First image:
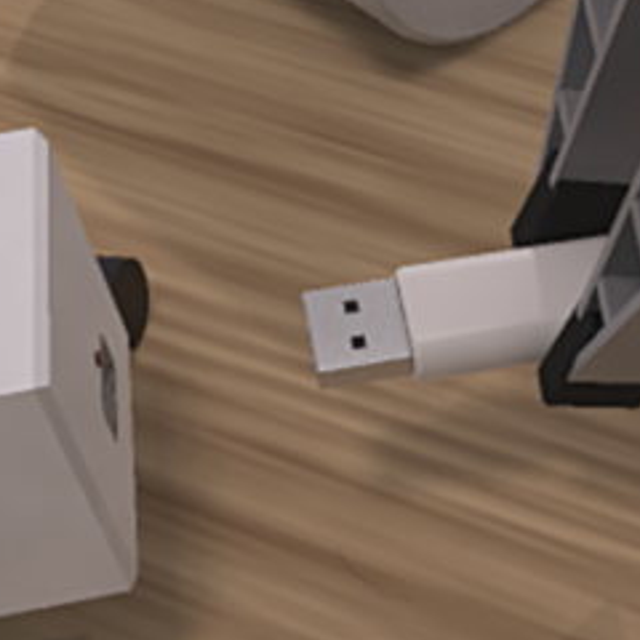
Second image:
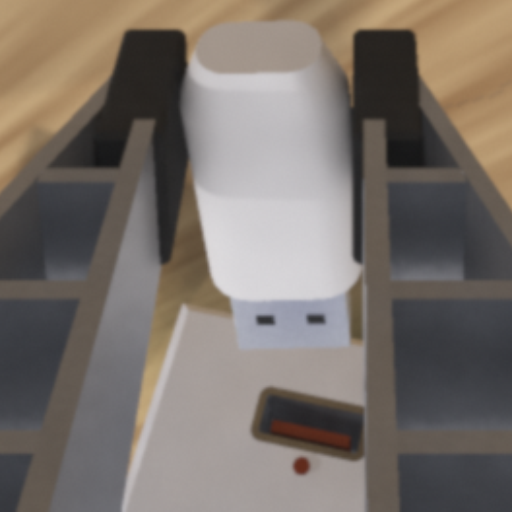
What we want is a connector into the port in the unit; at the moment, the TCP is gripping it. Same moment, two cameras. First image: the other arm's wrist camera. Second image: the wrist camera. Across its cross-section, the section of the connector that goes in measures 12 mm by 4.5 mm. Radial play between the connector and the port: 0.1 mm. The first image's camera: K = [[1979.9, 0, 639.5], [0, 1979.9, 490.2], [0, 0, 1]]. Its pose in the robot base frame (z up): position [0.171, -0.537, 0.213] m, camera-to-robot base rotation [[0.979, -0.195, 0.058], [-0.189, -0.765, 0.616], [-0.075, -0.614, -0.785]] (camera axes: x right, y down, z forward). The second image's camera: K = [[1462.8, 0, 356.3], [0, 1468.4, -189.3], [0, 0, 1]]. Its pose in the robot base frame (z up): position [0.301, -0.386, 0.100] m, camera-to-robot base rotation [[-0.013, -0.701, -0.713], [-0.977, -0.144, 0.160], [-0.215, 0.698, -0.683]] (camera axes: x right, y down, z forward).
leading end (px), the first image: (310,341)
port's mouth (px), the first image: (108,387)
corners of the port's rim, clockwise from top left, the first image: (102,339), (113,364), (115,436), (104,411)
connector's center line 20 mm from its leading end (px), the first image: (467,315)
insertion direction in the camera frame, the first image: [-0.98, 0.19, -0.06]
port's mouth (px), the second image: (311,423)
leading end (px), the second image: (295,330)
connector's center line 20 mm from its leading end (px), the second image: (281,218)
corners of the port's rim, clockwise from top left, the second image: (267,393), (365,414), (357,454), (257,432)
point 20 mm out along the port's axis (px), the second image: (305,350)
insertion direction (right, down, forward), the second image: [0.01, 0.70, 0.71]
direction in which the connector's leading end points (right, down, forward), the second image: [0.05, 0.77, 0.63]
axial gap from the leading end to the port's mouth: 25.6 mm
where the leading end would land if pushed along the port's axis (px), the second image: (304,425)
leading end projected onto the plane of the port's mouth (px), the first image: (107,380)
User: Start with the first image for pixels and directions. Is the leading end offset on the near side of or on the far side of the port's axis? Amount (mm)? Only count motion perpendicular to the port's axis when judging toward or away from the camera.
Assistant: 0.2 mm to the far side
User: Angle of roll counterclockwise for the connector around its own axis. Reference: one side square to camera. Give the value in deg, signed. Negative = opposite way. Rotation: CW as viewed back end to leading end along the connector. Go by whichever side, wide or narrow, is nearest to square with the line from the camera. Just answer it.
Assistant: -32
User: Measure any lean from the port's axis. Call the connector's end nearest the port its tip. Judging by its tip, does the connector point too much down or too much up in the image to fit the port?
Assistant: up
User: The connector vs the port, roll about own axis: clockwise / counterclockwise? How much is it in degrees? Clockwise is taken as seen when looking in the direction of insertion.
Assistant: 12 degrees counterclockwise
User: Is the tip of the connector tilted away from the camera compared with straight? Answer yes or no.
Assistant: no
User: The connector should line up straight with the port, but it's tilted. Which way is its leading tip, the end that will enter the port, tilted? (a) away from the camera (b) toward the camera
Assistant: b
